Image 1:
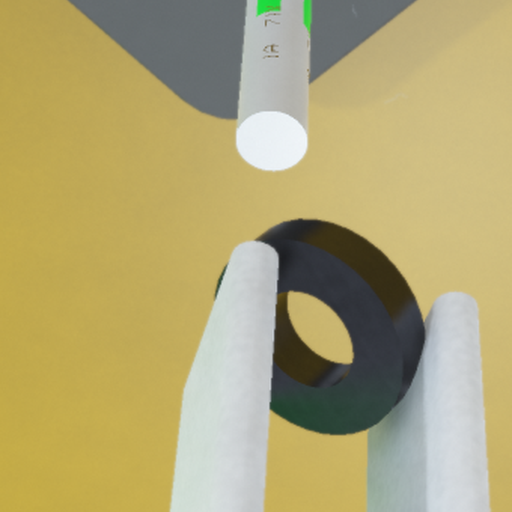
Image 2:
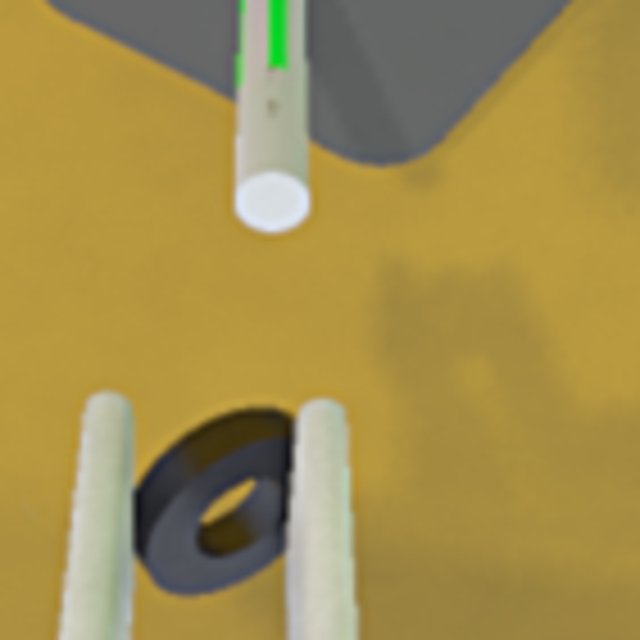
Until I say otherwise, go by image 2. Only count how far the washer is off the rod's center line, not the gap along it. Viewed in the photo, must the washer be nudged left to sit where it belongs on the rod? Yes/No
No
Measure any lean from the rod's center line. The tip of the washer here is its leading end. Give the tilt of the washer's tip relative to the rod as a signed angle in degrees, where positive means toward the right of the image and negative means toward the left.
-32°
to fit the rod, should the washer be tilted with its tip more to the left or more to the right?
right
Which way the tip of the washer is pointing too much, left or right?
It points too much to the left.
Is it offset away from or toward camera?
Away
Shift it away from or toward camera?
Toward
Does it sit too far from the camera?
Yes.
